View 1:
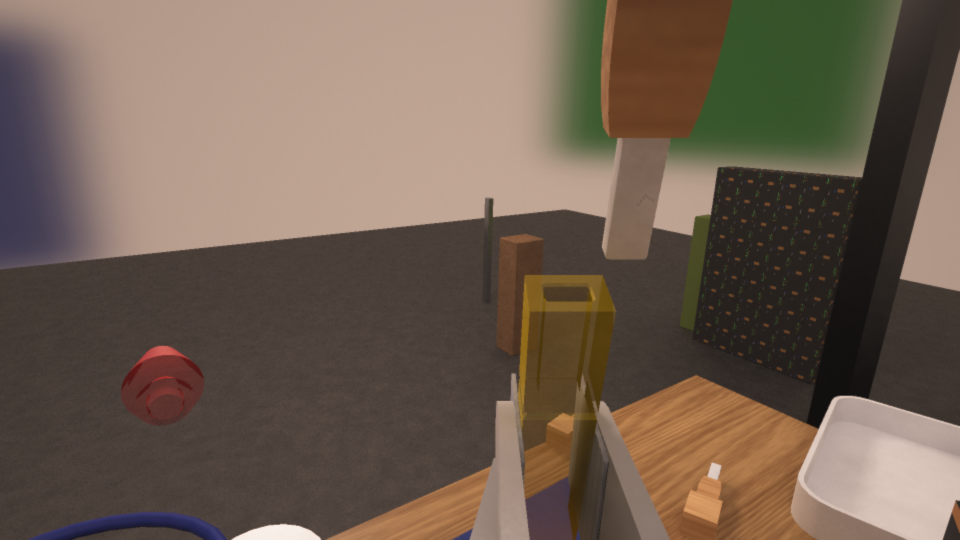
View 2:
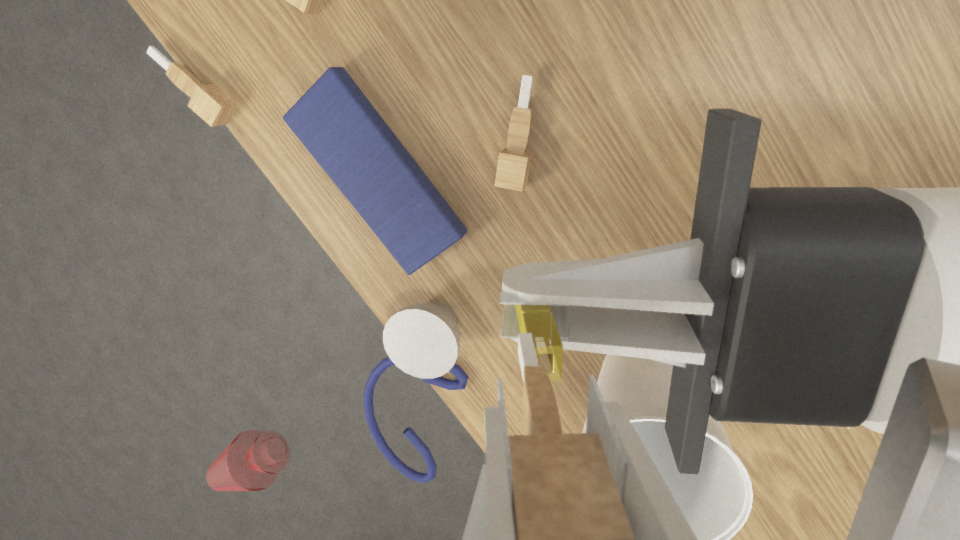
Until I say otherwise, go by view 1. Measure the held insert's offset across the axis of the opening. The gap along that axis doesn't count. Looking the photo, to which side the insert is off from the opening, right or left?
Right
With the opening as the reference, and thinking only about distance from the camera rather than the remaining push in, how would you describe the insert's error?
Further from the camera than the target
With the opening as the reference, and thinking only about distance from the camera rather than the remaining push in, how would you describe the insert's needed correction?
Closer to the camera
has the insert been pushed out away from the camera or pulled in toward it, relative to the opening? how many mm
pushed out away from the camera, 7 mm
